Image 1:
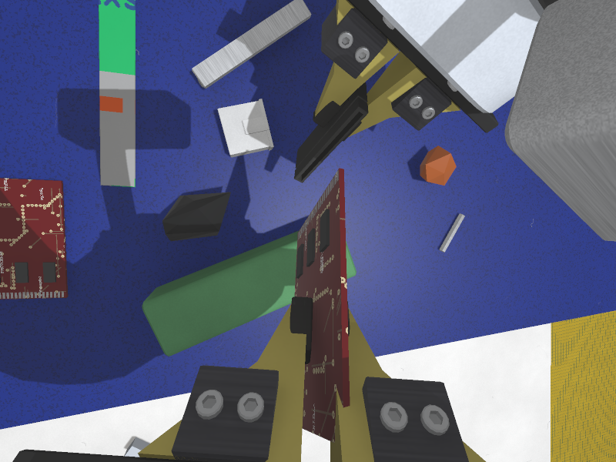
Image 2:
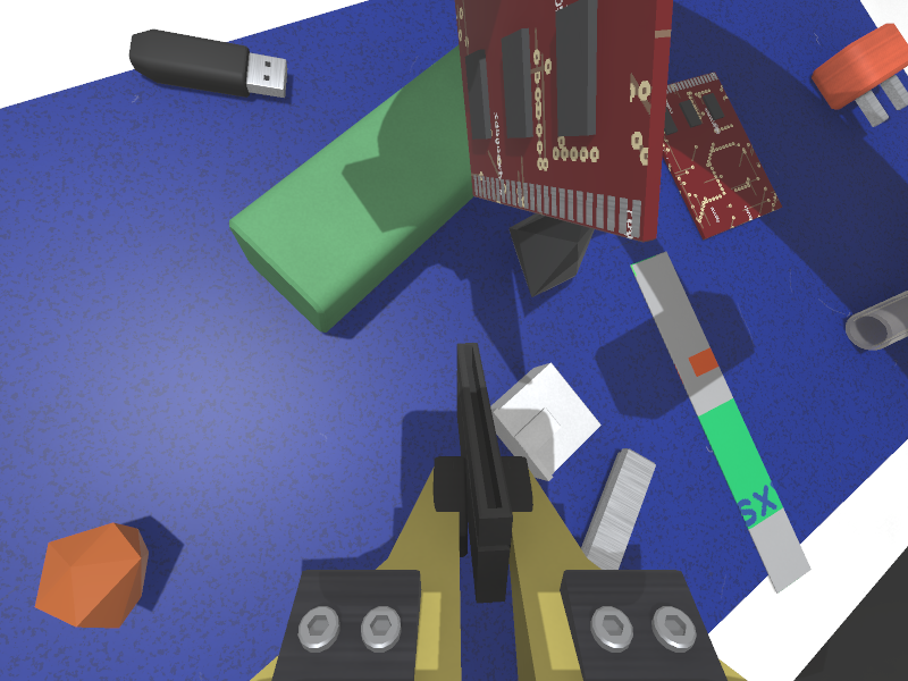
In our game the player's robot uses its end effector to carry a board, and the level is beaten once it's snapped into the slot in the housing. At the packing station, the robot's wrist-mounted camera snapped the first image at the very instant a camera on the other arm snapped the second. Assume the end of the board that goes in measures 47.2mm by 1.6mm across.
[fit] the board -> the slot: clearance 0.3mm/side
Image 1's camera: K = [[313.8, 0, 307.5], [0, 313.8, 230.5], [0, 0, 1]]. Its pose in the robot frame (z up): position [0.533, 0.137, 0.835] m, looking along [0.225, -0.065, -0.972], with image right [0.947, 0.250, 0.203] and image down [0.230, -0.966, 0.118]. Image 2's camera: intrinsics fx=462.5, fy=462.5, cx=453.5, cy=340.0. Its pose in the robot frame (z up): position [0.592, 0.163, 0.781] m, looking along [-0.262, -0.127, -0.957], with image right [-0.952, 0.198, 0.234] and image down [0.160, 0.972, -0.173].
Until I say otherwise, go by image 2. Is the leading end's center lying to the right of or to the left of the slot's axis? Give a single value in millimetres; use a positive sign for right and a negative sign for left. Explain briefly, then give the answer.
Leading end at [536, 211], slot at [478, 408]
Gap along the axis ≈ 39.9 mm
Pushed straight in, it lands at [517, 424]
Its miss has a component of 40.3 px right
Scale that way ≈ 5.23 px/mm
Offset = 40.3 / 5.23 = 7.7 mm
So: 7.7
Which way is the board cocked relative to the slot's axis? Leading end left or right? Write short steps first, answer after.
Leading end at [536, 211]
20 mm back along its center line: [530, 49]
If it were straight, that would be at [551, 46]
The difference has a component of 20.2 px left
At about 8.21 px/mm, that's 20.2 / 8.21 = 2.5 mm
Its back end leans asin(2.5 / 20) = 7° that way, so its leading end points right
So: right
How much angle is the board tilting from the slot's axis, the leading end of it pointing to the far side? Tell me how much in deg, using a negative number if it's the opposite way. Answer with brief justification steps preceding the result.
If it were straight, the board would be seen about 75° from end-on
It's seen about 80° from end-on
Its back end leans 80 - 75 = 5° to the far side, so its leading end points to the near side
So: -5
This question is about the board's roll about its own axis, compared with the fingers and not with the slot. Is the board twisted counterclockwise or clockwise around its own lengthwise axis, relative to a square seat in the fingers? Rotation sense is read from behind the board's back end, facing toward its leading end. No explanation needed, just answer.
clockwise
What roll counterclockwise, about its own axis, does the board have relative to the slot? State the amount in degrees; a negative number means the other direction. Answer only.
15
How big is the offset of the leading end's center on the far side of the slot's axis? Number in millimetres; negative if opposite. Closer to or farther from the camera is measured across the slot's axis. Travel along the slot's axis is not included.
-4.0
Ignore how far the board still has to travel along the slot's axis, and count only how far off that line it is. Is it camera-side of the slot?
Yes.
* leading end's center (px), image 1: [316, 206]
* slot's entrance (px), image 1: [326, 150]
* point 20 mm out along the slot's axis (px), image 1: [325, 182]
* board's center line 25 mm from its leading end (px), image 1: [315, 271]
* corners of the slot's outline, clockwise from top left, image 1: [359, 111], [363, 114], [301, 180], [297, 179]
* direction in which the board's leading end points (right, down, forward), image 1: [0.03, -0.89, 0.45]
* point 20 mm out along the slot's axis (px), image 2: [481, 318]
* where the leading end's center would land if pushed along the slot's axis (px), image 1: [321, 135]
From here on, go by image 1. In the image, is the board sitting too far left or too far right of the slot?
Left
